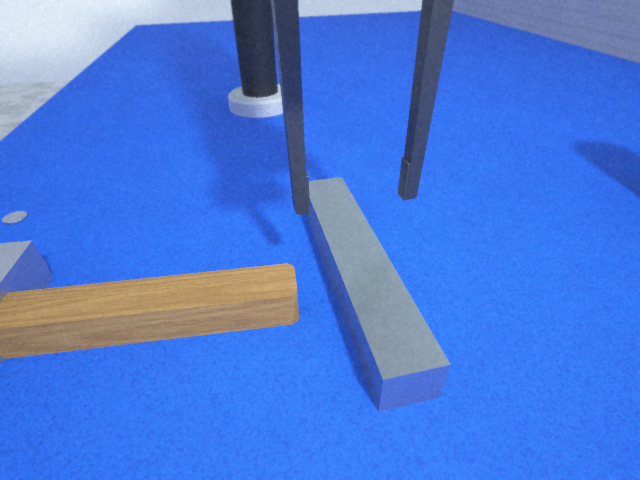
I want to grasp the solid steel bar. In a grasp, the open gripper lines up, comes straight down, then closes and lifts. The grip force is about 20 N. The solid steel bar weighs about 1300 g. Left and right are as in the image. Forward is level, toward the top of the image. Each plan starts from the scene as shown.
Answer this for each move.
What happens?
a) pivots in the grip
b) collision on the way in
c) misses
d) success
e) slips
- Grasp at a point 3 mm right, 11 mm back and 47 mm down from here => d
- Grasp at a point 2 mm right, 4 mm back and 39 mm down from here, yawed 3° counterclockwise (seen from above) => d
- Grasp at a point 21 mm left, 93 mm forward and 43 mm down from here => c
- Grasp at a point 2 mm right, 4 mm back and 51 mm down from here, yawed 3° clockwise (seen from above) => d
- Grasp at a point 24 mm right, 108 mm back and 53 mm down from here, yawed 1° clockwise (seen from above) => c
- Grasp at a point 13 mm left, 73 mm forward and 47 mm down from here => a
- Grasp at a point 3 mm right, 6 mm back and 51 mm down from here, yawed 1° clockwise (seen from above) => d
